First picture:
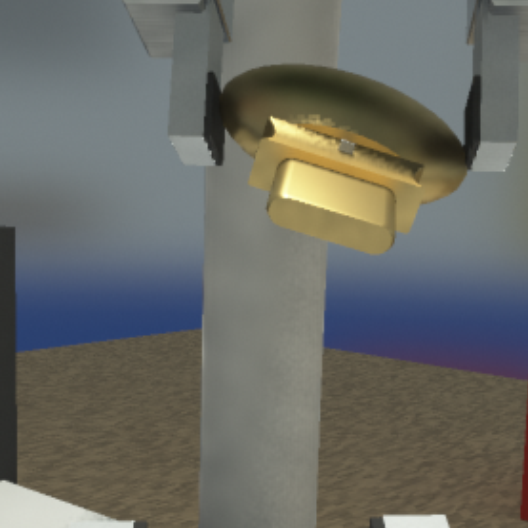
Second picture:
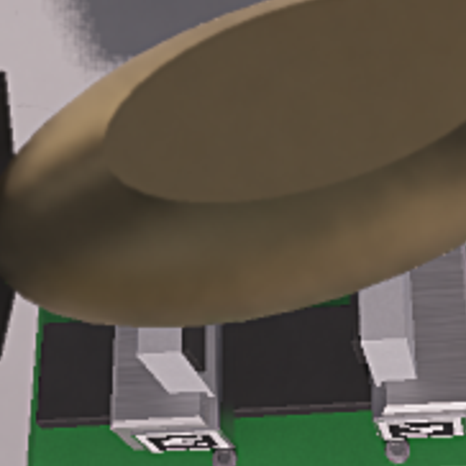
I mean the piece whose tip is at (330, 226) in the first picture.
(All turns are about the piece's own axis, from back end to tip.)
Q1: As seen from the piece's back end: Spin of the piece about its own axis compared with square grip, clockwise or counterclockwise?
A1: Counterclockwise

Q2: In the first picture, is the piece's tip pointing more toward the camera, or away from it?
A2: Toward

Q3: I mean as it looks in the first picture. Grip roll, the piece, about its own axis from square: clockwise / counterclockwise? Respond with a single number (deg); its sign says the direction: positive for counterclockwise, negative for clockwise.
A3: -17
